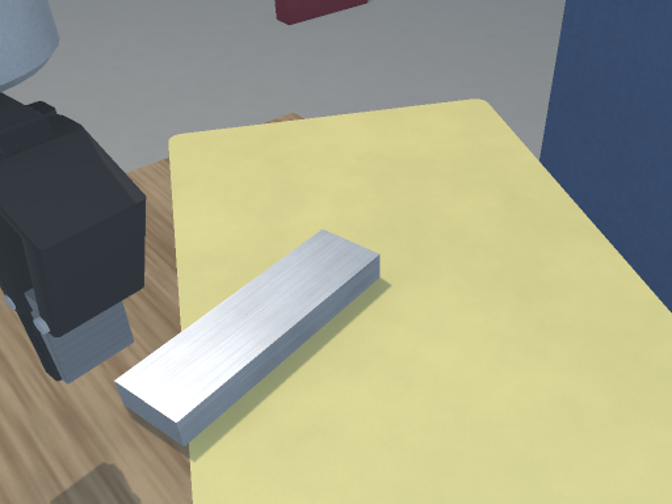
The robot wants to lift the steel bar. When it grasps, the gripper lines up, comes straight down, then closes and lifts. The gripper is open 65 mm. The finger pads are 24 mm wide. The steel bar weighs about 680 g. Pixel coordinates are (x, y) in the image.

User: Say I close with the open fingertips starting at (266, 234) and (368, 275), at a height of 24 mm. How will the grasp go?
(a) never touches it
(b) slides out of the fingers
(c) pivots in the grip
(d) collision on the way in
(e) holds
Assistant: a
